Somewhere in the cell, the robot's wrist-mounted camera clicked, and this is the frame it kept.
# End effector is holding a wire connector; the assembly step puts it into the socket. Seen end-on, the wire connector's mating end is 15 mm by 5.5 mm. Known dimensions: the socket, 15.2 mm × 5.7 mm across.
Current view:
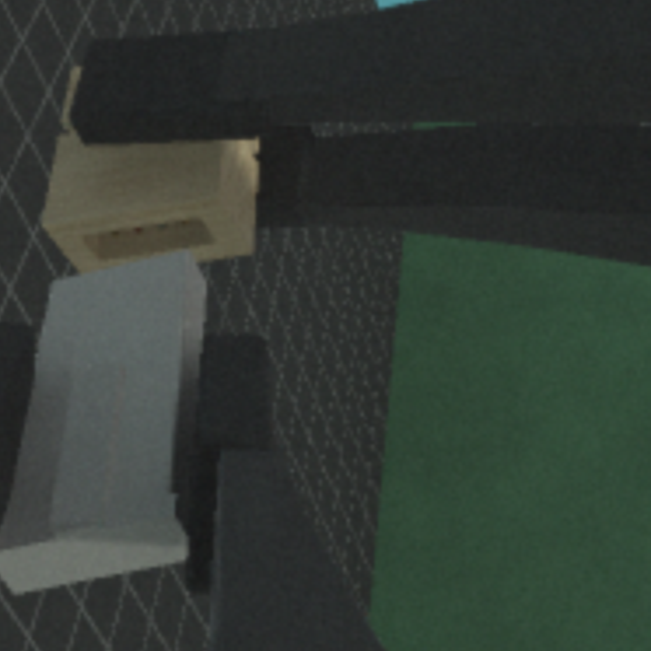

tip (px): [129, 281]
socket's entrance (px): [148, 239]
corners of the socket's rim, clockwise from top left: [79, 236], [200, 217], [217, 243], [98, 261]
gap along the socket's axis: 1.40 cm
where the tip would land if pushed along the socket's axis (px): [144, 166]
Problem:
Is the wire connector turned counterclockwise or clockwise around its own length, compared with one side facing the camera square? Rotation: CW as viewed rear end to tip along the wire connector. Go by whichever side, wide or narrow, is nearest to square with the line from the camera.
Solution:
counterclockwise
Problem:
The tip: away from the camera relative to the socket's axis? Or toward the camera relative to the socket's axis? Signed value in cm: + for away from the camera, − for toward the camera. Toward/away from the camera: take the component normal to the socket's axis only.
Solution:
-1.49
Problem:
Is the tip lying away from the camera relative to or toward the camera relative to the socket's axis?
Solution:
toward
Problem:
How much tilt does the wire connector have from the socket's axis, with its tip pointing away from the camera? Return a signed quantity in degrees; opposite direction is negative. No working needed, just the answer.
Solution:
+13
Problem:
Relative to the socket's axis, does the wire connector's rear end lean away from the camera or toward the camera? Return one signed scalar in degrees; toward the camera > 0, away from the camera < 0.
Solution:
+13
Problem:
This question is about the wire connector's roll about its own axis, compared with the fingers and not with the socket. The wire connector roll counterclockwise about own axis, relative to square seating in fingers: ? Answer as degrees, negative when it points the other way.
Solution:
+22
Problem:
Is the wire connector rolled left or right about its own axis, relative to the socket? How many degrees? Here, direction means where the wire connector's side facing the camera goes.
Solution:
0°
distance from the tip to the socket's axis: 1.50 cm
